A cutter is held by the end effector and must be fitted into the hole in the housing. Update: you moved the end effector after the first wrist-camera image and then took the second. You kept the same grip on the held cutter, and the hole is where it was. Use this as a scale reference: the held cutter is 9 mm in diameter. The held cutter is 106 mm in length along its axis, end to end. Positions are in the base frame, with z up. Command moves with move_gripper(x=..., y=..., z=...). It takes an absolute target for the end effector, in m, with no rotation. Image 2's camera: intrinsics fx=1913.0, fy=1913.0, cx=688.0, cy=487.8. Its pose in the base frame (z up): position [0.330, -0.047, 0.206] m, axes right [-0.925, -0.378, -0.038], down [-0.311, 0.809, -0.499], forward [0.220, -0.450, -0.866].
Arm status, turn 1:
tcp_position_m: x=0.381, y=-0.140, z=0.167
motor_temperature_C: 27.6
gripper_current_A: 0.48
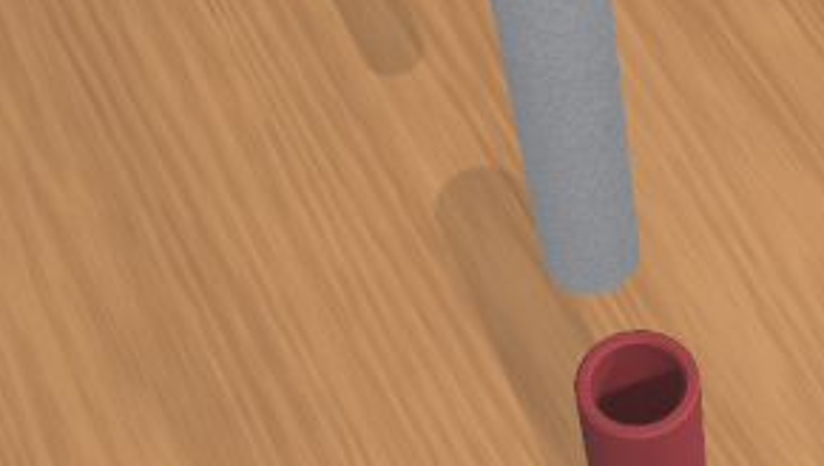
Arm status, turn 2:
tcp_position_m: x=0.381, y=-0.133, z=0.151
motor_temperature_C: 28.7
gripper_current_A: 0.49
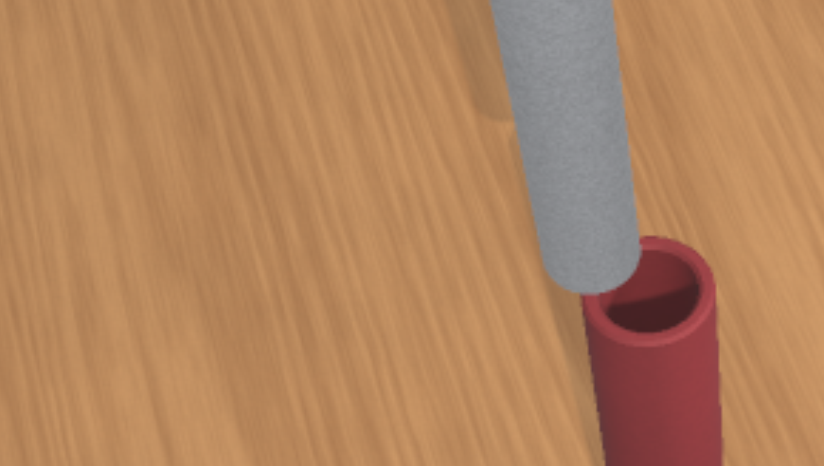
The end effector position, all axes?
x=0.381, y=-0.133, z=0.151

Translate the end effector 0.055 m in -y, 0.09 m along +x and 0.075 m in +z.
move_gripper(x=0.471, y=-0.188, z=0.226)

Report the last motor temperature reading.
28.7 C
